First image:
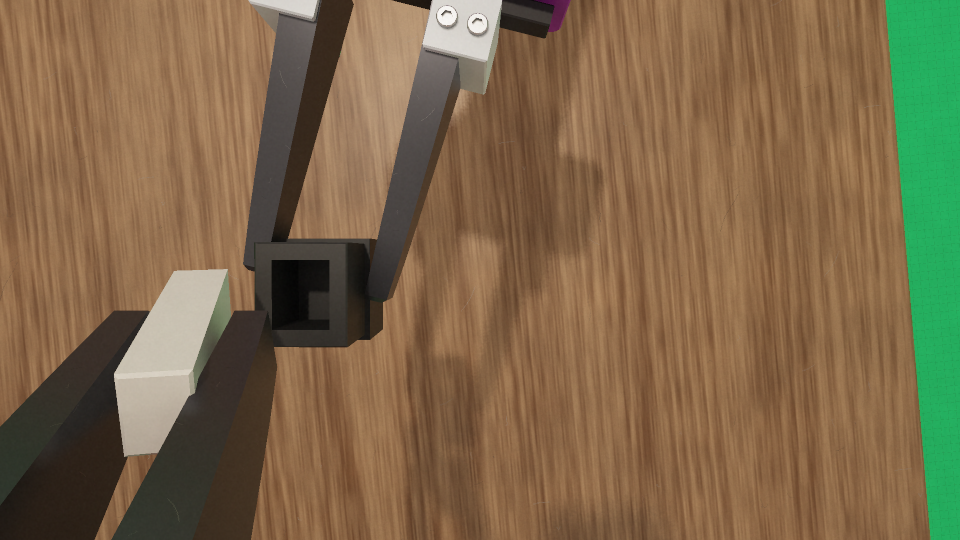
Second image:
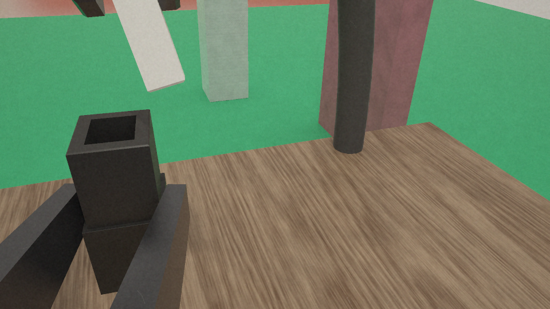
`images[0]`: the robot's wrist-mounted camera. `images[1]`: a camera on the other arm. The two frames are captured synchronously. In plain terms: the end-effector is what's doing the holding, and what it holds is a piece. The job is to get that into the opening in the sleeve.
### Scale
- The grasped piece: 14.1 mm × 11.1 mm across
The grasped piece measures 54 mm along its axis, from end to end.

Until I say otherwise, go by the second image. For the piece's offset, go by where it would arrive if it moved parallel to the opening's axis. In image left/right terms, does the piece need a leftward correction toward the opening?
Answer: Yes
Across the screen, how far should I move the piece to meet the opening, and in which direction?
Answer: 18.5 mm to the left
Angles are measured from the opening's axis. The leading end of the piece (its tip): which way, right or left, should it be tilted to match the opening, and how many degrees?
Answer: Left, 11°
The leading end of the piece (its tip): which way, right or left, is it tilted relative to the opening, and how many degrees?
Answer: Right, 11°
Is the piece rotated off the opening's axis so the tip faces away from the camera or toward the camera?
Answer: Toward
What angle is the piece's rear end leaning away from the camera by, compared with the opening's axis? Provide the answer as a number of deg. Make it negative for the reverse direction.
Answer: 17
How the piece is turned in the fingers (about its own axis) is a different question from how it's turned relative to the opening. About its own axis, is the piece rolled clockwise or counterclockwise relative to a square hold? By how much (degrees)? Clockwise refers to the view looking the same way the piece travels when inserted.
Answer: Clockwise, 1 deg
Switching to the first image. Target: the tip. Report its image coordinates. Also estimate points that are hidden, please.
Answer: x=204, y=299
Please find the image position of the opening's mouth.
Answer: x=300, y=294
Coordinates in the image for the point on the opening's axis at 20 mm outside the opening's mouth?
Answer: x=277, y=300
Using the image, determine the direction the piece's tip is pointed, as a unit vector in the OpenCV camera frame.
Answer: [-0.23, -0.29, 0.93]
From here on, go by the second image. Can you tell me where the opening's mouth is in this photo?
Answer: x=111, y=129
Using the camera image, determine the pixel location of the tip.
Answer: x=168, y=85
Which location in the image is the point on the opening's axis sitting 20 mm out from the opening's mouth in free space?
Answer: x=97, y=66
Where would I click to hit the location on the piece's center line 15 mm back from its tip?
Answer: x=149, y=35
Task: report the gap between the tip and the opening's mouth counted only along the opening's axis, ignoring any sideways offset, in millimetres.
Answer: 12.8 mm
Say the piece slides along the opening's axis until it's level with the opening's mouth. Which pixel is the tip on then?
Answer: x=172, y=122
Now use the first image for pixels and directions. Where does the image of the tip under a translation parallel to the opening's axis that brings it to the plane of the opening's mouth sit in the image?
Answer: x=224, y=295
